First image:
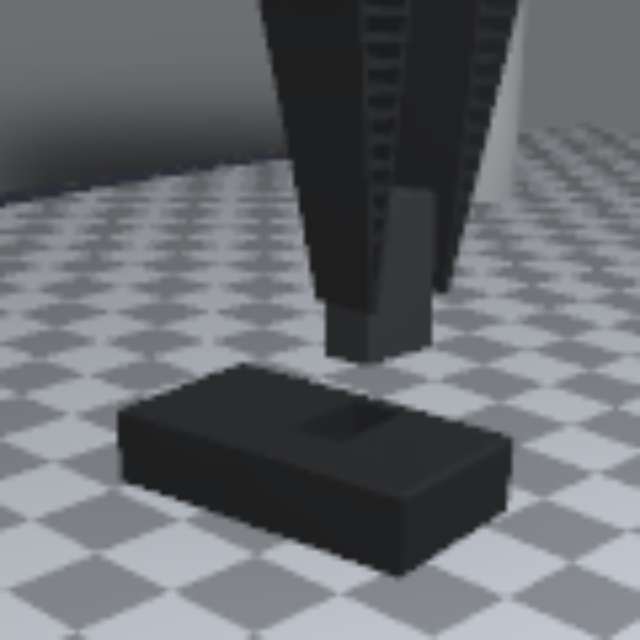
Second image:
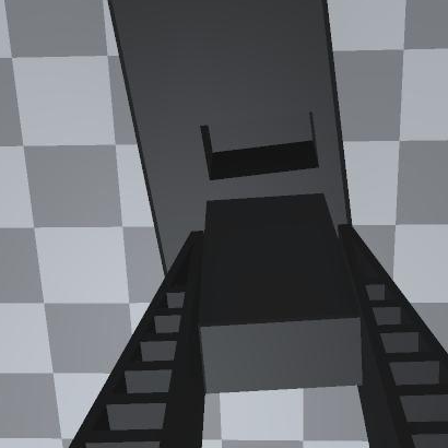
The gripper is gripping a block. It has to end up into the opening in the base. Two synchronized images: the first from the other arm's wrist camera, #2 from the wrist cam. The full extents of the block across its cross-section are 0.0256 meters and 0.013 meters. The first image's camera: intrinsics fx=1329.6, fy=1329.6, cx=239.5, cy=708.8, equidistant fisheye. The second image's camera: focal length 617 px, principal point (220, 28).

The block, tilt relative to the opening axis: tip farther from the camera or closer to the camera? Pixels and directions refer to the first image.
Closer
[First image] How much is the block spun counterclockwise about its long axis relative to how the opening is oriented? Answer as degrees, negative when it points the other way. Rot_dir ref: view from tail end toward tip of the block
-4
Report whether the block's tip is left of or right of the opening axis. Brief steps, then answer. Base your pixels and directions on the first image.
Tip at (378, 352), opening at (347, 420)
Gap along the axis ≈ 20.2 mm
Pushed straight in, it lands at (375, 428)
Its miss has a component of 27.7 px right
Scale that way ≈ 3.92 px/mm
Offset = 27.7 / 3.92 = 7.1 mm
Answer: Right
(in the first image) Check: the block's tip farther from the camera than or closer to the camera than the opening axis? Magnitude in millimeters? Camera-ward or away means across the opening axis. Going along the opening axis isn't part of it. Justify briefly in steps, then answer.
The first image: tip at (378, 352), opening at (347, 420)
The second image: tip at (266, 222), opening at (259, 146)
Let g be the gap along the axis, d the offset away from the first image's camera, and s the offset to the right in the first image
s ≈ 7.1 mm
In the first image it looks 17.2 mm out along the axis: 0.94 g + 0.35 d = 17.2
In the second image it looks 0.7 mm across the axis (right is positive): 0.78 d + 0.63 s = 0.7
Solving: g = 20.1 mm, d = -4.8 mm
Answer: Closer, 4.8 mm
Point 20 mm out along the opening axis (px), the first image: (350, 346)
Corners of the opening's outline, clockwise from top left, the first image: (291, 427), (354, 400), (402, 413), (340, 442)
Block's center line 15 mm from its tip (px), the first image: (380, 294)
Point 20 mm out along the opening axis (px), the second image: (261, 188)
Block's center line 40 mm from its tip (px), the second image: (282, 354)
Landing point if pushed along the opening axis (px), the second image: (264, 177)
